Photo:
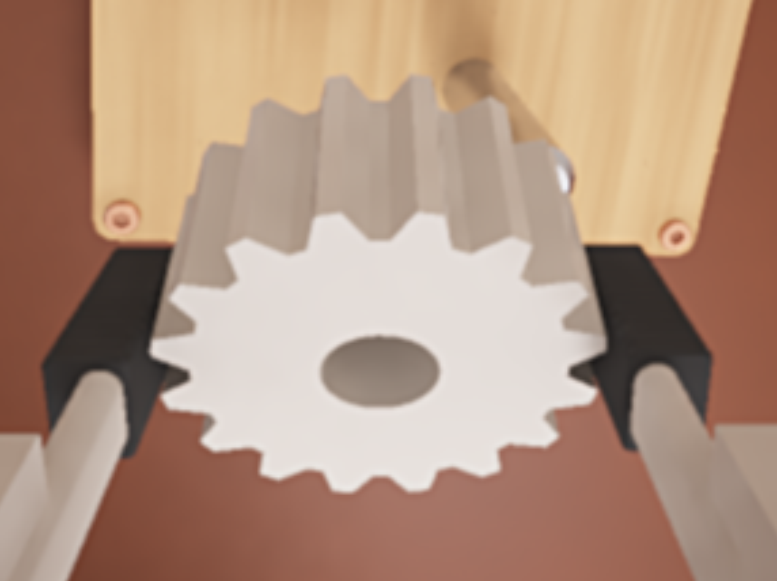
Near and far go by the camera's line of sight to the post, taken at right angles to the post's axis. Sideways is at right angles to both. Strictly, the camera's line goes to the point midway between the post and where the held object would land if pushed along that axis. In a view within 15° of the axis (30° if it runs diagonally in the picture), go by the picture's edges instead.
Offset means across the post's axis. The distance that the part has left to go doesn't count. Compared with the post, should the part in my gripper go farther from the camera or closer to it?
It should go farther from the camera.
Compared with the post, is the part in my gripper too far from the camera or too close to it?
It's too close to the camera.
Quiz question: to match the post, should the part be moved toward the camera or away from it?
Away from it
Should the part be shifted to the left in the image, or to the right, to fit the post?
It should be shifted to the right.
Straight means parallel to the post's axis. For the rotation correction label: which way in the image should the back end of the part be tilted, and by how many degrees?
Right, 13°
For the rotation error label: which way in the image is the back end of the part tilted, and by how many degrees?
Left, 13°
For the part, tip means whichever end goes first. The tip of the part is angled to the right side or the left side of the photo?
It is angled to the right side.
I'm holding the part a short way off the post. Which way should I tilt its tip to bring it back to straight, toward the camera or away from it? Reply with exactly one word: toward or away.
away
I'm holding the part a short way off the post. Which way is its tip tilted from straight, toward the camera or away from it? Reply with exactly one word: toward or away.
toward
